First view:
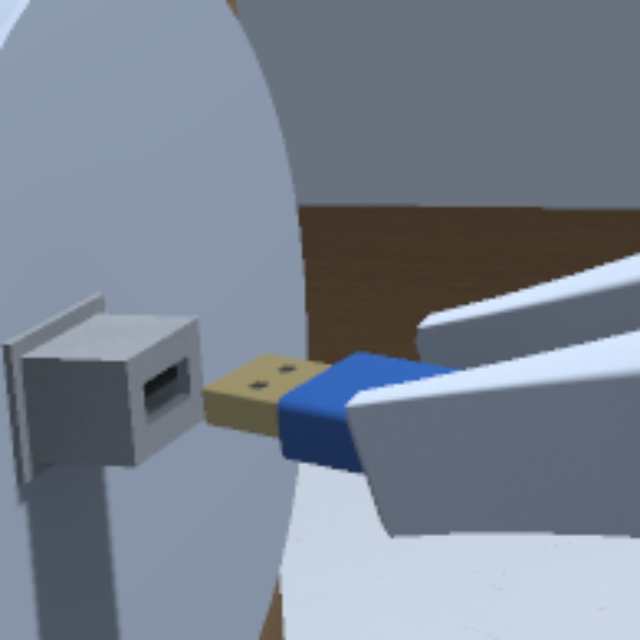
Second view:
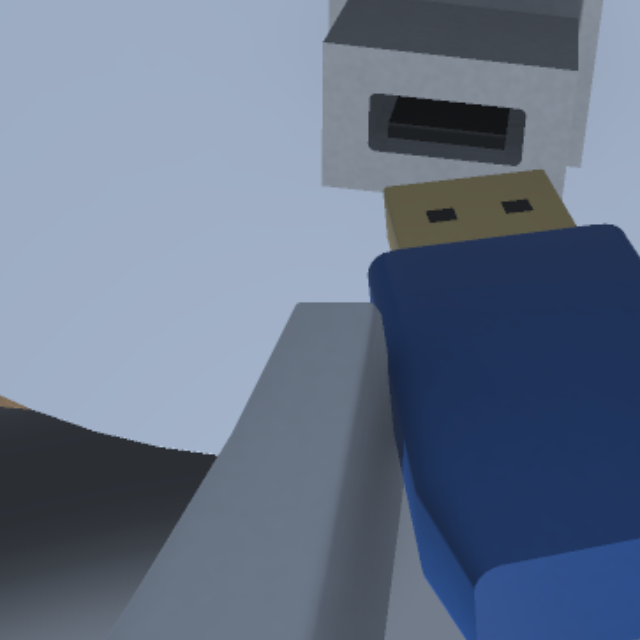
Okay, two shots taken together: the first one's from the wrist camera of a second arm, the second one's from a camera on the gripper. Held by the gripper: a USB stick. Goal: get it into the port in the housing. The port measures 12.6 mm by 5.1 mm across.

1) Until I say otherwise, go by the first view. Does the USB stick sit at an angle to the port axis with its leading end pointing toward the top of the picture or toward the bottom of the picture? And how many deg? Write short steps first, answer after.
Leading end at (235, 388)
10 mm back along its center line: (305, 401)
If it were straight, that would be at (316, 391)
The difference has a component of 10.4 px toward the bottom of the picture
At about 8.82 px/mm, that's 10.4 / 8.82 = 1.2 mm
Its rear end leans asin(1.2 / 10) = 7° that way, so its leading end points toward the top of the picture
=> up, 7°
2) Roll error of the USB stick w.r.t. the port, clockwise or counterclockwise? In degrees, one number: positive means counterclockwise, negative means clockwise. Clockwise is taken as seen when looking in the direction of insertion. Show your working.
Across its leading end, its midline runs from (232, 369) to (237, 406)
Matched to the port, that would run from (234, 369) to (235, 406)
So it's rolled about 7° counterclockwise
=> +7
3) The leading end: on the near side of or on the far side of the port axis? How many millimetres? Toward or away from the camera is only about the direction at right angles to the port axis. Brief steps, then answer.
The first view: leading end at (235, 388), port at (167, 390)
The second view: leading end at (466, 203), port at (446, 130)
Let g be the gap along the axis, d the offset away from the first view's camera, and s the offset downward in the first view
s ≈ -0.6 mm
In the first view it looks 7.6 mm out along the axis: 0.91 g + 0.41 d = 7.6
In the second view it looks 2.7 mm across the axis (right is positive): -0.99 d + 0.13 s = 2.7
Solving: g = 9.6 mm, d = -2.8 mm
=> near side, 2.8 mm
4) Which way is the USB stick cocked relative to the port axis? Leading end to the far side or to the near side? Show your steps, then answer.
If it were straight, the USB stick would be seen about 67° from end-on
It's seen about 53° from end-on
Its rear end leans 67 - 53 = 14° to the near side, so its leading end points to the far side
=> far side
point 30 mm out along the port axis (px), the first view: (411, 400)
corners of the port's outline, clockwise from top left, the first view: (142, 384), (187, 355), (191, 396), (146, 426)
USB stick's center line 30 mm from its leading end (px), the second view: (572, 460)
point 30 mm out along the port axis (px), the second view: (393, 343)
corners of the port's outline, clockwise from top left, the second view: (369, 92), (526, 109), (520, 166), (367, 150)
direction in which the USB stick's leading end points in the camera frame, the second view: [-0.26, -0.47, 0.85]
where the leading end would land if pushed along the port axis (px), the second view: (476, 149)
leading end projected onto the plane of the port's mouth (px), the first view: (157, 384)
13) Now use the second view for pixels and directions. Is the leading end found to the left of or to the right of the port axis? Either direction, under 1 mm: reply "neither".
right
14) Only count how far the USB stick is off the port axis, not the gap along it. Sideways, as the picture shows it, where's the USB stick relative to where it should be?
Too far right
